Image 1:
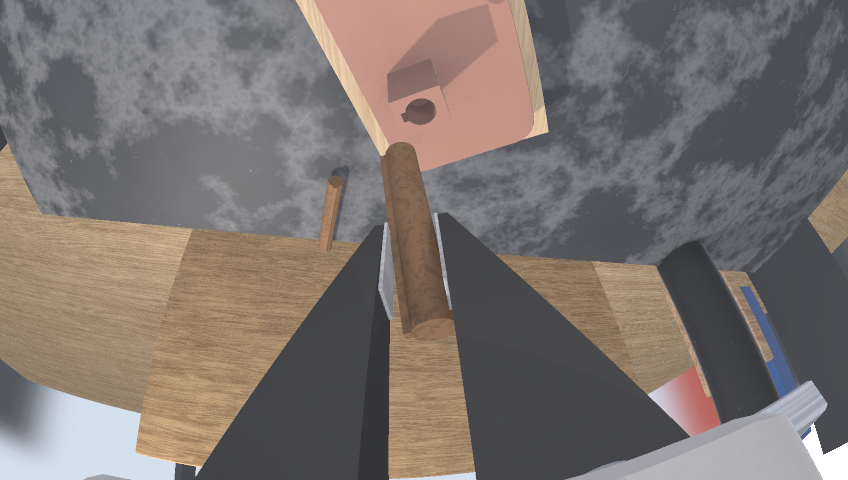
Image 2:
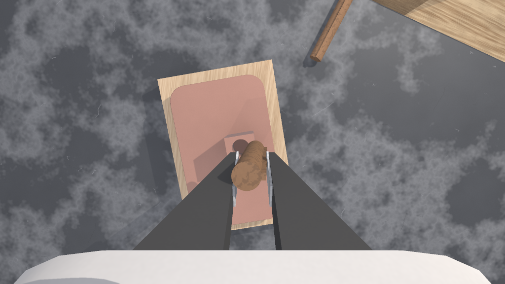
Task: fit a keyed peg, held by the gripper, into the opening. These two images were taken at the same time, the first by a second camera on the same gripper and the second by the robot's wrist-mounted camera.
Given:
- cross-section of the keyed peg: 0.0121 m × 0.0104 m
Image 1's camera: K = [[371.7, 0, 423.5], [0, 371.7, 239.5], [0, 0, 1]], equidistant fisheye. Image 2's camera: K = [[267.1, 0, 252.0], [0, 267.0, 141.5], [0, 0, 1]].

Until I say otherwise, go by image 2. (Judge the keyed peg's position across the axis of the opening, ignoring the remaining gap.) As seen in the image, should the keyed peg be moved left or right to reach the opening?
Left
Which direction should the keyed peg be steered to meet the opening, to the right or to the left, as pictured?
It should be steered to the left.
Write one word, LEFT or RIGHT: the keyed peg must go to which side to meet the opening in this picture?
LEFT
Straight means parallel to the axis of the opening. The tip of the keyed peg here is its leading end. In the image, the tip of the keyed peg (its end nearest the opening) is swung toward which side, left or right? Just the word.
right
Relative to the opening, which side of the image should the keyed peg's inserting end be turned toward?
Left
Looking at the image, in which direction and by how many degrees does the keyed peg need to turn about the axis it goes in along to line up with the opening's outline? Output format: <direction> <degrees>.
counterclockwise 10
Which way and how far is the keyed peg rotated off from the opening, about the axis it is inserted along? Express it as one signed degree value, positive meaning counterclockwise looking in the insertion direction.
-10°
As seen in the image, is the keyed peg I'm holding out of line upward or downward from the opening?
upward
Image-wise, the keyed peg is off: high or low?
High
